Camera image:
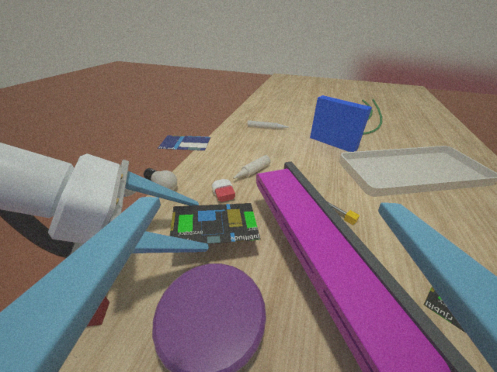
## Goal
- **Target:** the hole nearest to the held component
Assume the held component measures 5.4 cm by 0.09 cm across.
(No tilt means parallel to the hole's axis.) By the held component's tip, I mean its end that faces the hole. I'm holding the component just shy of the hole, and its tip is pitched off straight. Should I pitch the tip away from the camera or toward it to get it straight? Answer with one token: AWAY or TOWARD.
AWAY
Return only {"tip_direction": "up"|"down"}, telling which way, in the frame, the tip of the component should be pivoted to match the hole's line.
{"tip_direction": "up"}
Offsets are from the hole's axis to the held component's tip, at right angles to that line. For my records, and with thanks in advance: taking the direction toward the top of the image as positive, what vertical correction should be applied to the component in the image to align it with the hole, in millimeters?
+23.7 mm
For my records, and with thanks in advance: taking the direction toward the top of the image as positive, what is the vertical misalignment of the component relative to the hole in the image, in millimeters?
-23.7 mm
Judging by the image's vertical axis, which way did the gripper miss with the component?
Down
